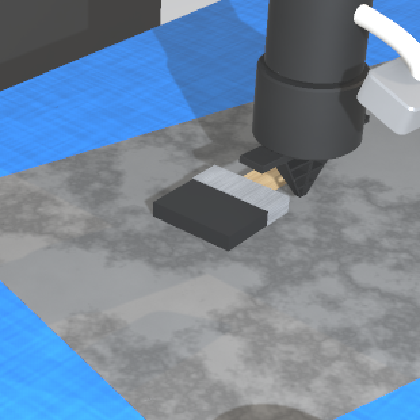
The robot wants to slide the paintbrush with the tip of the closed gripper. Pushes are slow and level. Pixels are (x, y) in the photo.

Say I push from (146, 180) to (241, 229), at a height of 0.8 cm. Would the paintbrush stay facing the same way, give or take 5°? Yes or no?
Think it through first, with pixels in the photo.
In the photo, it goes mostly right.
The center of mass is at (246, 190).
The push's line passes below the center of mass.
Pushing right, below the center of mass, turns it counterclockwise.
Answer: No
